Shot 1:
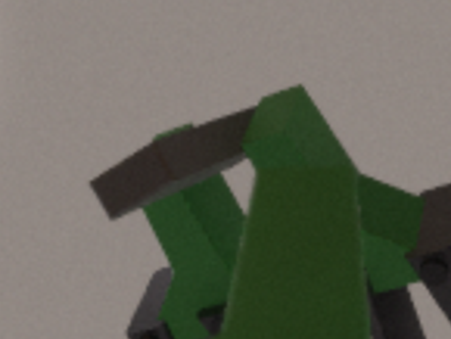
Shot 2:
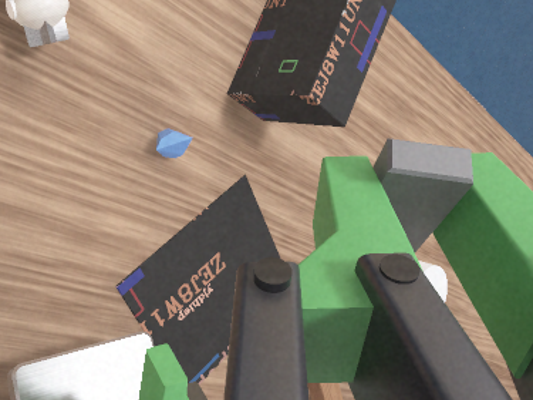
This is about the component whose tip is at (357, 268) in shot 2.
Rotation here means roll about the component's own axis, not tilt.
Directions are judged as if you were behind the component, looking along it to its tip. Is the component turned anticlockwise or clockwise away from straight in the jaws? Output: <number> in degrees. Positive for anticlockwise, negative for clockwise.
-12
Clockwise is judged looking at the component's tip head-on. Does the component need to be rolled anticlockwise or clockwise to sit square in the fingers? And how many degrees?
12° clockwise
